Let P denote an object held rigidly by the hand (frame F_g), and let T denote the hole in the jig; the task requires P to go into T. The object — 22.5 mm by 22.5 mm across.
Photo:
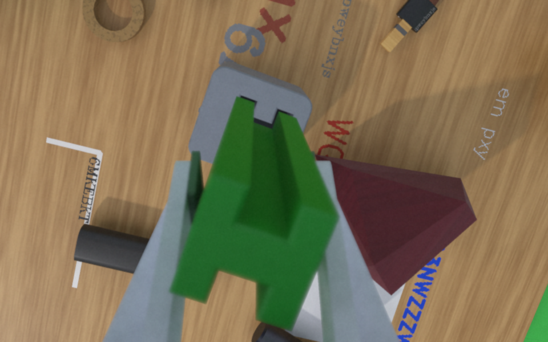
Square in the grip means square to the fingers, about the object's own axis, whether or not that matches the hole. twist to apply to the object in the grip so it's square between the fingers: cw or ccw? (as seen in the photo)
ccw
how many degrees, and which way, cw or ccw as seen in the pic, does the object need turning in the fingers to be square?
20° ccw
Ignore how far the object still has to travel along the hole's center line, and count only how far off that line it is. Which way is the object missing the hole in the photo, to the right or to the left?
It's missing it to the left.
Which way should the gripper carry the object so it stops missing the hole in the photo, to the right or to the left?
It should carry it to the right.
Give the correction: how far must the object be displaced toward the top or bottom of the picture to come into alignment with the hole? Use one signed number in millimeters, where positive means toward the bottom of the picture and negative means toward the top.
+3 mm
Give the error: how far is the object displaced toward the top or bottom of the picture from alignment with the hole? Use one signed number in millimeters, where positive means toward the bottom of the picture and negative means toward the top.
-3 mm
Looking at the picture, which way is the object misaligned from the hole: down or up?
Up
